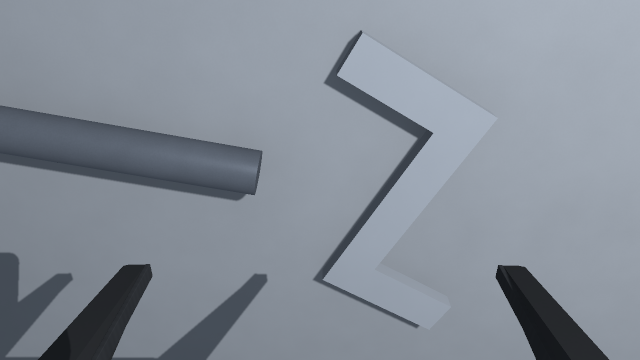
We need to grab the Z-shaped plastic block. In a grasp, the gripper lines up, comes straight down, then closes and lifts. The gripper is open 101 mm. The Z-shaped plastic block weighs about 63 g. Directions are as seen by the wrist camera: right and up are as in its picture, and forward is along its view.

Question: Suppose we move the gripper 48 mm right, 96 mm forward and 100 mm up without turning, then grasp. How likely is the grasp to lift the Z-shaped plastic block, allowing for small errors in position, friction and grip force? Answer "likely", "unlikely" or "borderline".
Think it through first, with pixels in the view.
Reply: Open fingertips: [316, 35] and [514, 35]
Their height above the table: 4 mm
Way in: clear.
The fingers overlap it by 7 mm from their tips.
They meet a corner or a slope.
That's too steep for friction to hold.
Answer: unlikely

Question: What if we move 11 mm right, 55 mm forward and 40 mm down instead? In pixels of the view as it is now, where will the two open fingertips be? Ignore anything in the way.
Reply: [228, 337] and [469, 338]

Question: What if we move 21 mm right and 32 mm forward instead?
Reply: [241, 251] and [518, 252]

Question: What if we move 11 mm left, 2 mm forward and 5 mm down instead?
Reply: [118, 285] and [458, 286]

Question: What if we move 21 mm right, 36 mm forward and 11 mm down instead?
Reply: [245, 279] and [514, 280]

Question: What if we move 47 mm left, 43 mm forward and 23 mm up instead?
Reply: [74, 187] and [331, 188]

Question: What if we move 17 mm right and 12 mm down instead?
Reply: [209, 309] and [554, 311]
